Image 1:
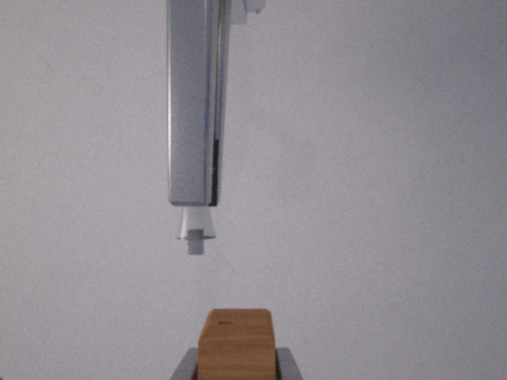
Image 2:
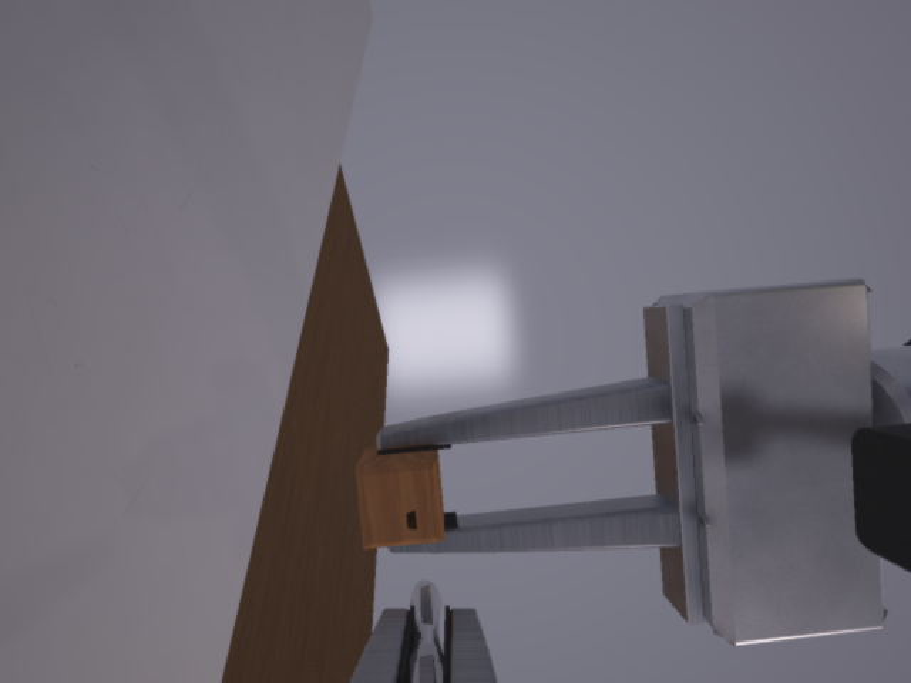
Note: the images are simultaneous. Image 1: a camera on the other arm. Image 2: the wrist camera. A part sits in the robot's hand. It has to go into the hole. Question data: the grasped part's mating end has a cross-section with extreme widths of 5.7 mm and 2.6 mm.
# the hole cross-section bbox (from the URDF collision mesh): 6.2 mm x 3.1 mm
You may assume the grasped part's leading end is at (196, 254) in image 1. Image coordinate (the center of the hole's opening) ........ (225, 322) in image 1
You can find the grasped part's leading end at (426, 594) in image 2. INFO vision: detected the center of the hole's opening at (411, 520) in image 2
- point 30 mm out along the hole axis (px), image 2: (405, 565)
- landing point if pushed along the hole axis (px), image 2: (428, 550)
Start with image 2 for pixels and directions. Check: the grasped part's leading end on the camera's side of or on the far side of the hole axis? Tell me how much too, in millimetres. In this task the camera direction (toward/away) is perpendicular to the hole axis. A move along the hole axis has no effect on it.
9 mm to the far side
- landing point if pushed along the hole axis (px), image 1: (196, 327)
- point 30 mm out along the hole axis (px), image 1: (225, 242)
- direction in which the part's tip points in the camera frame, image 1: [0.03, 1.00, 0.02]
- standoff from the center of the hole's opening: 27 mm
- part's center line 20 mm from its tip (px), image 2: (427, 642)
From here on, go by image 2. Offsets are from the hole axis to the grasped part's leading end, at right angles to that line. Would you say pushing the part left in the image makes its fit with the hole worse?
No
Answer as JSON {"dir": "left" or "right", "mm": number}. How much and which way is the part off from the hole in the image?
{"dir": "right", "mm": 6}
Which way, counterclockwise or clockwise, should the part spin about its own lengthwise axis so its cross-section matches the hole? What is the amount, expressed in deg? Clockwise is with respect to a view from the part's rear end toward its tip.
1° clockwise
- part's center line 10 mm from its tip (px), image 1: (195, 226)
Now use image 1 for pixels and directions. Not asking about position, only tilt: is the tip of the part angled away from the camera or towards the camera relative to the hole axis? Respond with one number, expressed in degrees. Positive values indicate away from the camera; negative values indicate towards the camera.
2
